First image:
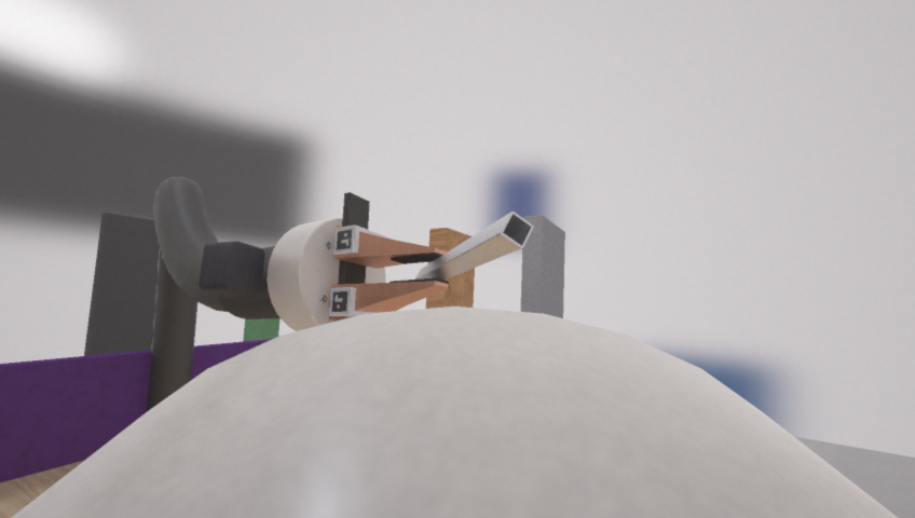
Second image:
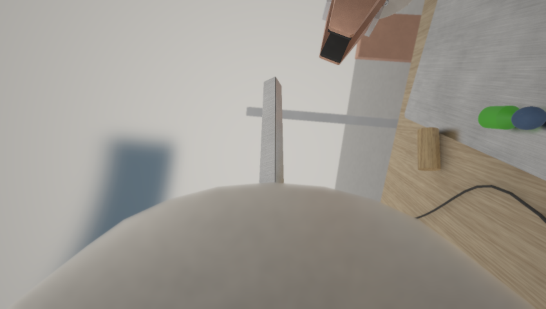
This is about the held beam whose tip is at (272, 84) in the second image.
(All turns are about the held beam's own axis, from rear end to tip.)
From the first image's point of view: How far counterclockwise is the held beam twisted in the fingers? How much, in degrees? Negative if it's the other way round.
-29

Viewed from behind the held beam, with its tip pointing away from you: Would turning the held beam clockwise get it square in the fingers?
Yes

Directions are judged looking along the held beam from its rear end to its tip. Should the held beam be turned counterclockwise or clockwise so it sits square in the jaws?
Clockwise

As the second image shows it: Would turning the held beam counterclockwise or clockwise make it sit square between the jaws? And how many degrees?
Clockwise, 29 degrees
